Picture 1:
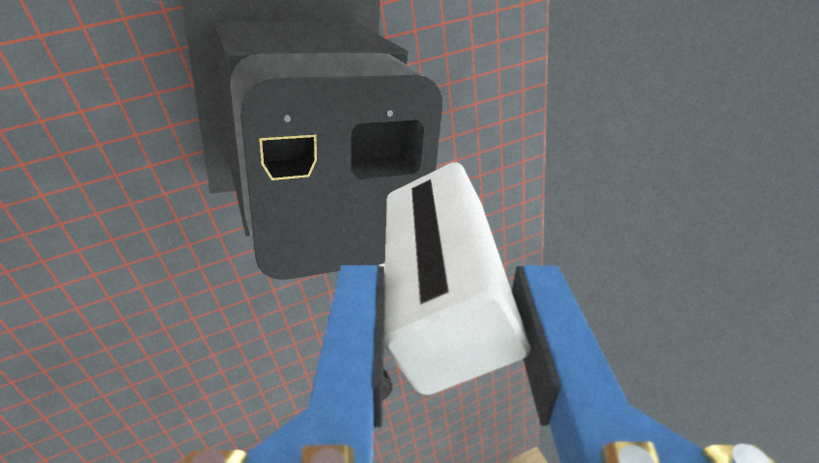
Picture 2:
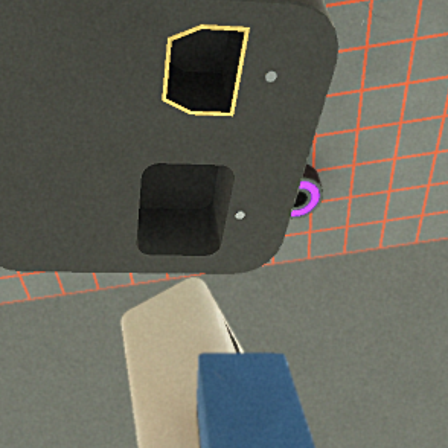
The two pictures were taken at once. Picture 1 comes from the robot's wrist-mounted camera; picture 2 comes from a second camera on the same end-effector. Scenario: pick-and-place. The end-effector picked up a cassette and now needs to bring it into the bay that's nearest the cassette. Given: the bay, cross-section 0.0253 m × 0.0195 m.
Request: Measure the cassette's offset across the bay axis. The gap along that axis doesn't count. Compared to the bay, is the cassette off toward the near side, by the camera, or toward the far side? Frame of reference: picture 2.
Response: Toward the far side, 1.4 mm.

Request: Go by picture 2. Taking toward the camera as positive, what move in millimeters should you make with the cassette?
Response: 1.4 mm

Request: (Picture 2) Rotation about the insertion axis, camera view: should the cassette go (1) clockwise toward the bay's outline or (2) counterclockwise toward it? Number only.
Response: 1

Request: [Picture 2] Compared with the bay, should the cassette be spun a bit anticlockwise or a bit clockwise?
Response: clockwise

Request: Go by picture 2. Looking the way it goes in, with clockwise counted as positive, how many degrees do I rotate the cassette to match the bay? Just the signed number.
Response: +31

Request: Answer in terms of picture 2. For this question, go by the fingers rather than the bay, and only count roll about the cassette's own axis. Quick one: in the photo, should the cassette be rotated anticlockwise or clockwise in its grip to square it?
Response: It should be rotated clockwise in its grip.

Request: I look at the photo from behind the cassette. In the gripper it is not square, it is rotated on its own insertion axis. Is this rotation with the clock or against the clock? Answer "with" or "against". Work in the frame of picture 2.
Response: against

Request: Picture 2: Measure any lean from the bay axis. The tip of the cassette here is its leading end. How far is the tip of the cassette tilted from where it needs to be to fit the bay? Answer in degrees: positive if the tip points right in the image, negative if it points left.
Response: -5°

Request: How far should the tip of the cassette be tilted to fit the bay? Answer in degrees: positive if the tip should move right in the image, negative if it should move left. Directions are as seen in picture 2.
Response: +5°

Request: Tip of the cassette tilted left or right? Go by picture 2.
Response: Left

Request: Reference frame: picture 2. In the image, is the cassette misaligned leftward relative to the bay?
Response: Yes

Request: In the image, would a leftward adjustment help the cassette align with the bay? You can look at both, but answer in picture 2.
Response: No

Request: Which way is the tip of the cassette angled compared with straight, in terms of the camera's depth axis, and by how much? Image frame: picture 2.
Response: Away from the camera, 20°

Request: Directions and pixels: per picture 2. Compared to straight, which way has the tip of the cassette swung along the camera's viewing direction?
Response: Away from the camera

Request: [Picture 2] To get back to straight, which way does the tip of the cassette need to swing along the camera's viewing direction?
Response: Toward the camera
